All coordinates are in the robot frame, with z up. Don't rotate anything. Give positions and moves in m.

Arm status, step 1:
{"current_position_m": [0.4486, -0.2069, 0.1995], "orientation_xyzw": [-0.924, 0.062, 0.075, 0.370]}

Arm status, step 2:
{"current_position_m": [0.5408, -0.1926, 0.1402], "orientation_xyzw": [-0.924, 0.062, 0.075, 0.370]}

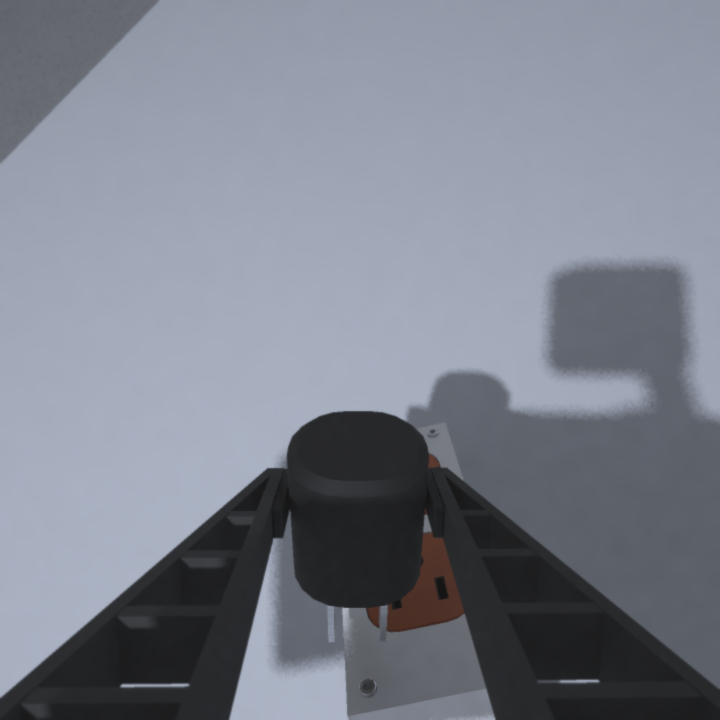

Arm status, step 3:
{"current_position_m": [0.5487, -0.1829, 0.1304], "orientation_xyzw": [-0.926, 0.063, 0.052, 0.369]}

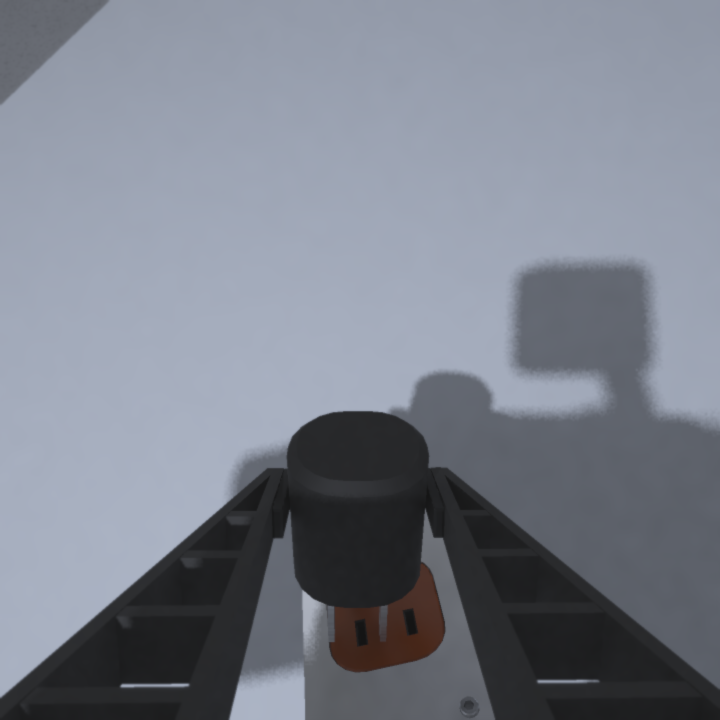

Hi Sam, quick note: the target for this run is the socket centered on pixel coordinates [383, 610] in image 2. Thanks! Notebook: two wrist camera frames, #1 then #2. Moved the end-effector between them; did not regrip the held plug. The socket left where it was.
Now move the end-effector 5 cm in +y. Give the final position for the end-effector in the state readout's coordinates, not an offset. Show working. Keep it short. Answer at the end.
Now at [0.5487, -0.1829, 0.1304]
Move by [0.0000, 0.0500, 0.0000]
x: 0.5487 + 0.0000 = 0.5487
y: -0.1829 + 0.0500 = -0.1329
z: 0.1304 + 0.0000 = 0.1304
So: [0.5487, -0.1329, 0.1304]
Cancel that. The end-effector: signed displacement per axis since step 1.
[0.1001, 0.0240, -0.0691]
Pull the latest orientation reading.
[-0.926, 0.063, 0.052, 0.369]
